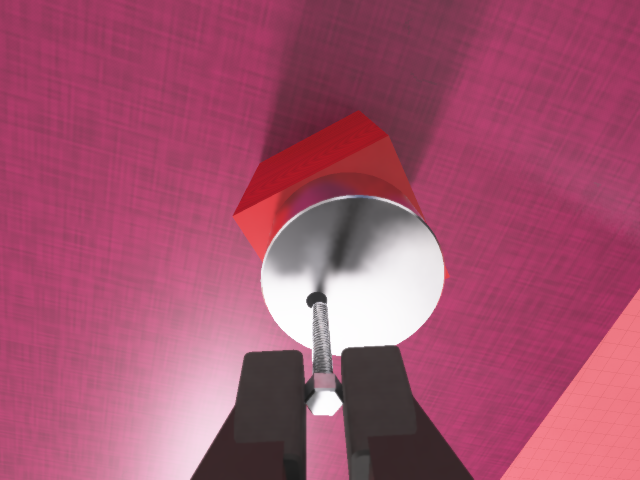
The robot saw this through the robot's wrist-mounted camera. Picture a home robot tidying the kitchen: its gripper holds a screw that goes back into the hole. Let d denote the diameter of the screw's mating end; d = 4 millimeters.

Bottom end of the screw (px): (319, 308)
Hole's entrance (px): (316, 301)
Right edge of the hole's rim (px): (327, 300)
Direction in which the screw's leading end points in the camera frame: [-0.03, -0.41, 0.91]
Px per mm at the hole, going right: 4.2
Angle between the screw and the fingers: 5 deg
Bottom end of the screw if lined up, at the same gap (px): (316, 304)
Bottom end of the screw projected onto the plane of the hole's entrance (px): (319, 304)
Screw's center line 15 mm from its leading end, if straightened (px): (321, 350)
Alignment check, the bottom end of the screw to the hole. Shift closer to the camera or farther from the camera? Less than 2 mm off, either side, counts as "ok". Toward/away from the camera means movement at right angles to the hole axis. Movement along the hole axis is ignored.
ok
